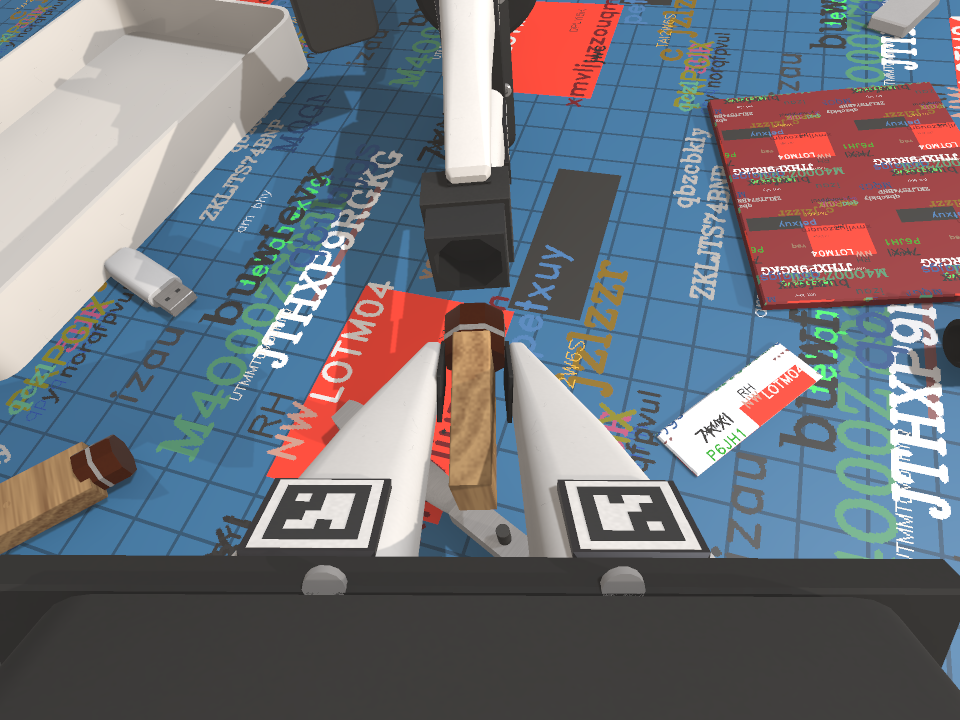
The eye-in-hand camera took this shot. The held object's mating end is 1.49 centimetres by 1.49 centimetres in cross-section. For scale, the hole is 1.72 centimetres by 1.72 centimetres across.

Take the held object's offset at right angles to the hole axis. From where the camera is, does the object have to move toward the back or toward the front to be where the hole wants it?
front
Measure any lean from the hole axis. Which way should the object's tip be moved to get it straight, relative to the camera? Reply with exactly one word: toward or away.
away
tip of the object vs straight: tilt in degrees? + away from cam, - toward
-7°
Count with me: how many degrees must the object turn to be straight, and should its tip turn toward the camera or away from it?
7 degrees, away from the camera.
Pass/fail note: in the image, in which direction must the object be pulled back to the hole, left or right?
Left
